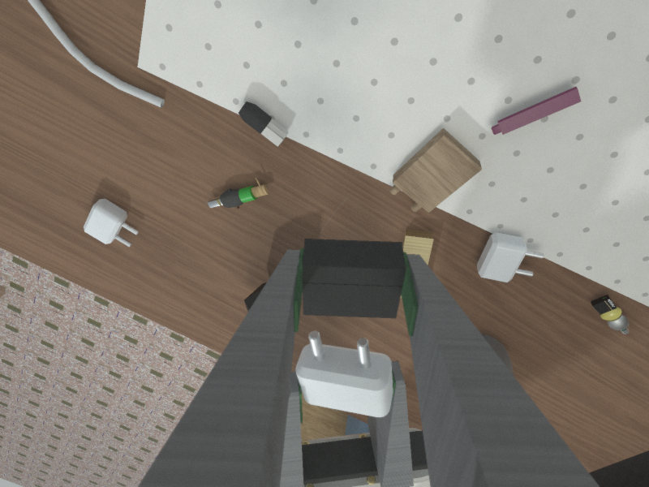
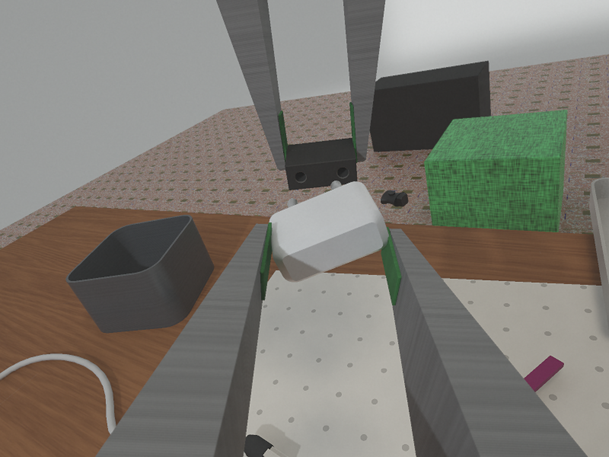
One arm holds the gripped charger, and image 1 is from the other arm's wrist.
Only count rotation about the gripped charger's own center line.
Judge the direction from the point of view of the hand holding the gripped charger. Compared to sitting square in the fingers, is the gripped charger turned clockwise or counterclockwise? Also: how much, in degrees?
counterclockwise, 23°
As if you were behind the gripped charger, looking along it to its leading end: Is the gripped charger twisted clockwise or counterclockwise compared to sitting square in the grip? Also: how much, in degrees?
counterclockwise, 23°
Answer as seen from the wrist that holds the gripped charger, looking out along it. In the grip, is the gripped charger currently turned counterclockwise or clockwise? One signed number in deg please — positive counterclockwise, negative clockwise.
23
